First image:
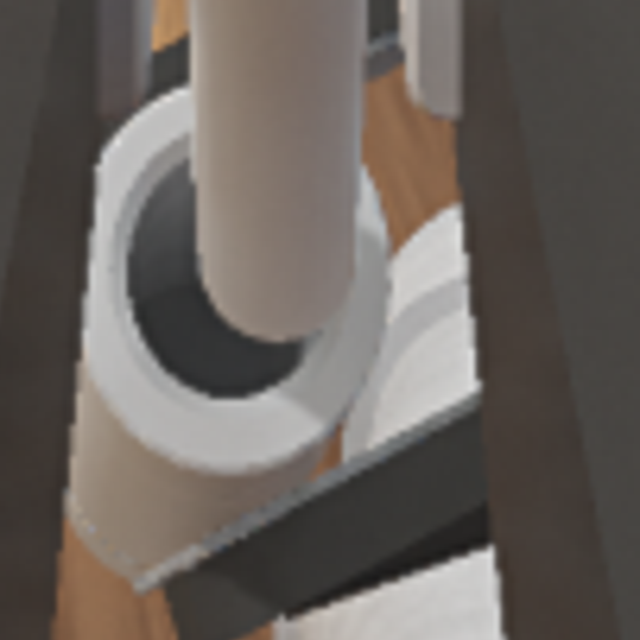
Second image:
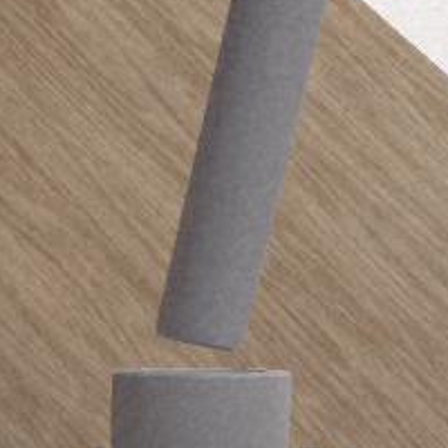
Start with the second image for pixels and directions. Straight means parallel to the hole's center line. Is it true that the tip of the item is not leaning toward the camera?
No
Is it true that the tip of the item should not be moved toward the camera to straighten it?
Yes
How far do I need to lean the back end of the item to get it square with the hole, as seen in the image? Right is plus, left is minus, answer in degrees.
-11°
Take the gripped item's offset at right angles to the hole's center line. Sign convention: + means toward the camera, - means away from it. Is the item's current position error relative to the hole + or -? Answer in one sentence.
The error is +.
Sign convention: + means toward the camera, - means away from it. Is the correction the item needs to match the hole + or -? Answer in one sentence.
The correction is -.
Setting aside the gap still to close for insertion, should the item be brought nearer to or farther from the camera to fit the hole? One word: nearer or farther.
farther
